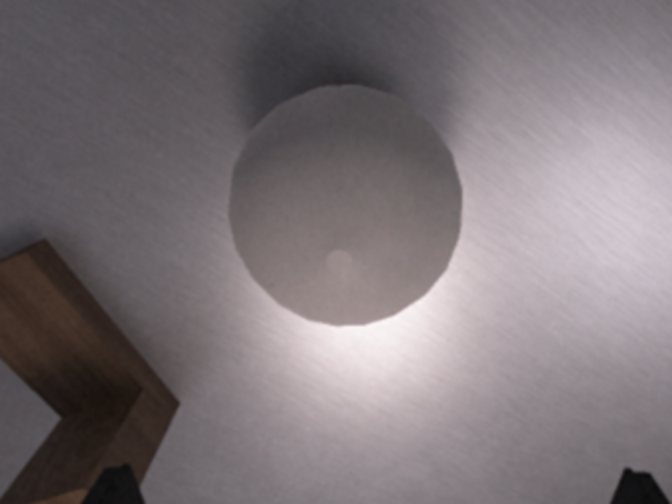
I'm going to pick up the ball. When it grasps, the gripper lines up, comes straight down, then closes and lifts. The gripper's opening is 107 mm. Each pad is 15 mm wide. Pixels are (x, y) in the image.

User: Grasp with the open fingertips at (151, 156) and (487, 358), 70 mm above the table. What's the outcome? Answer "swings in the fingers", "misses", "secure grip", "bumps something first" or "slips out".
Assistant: slips out
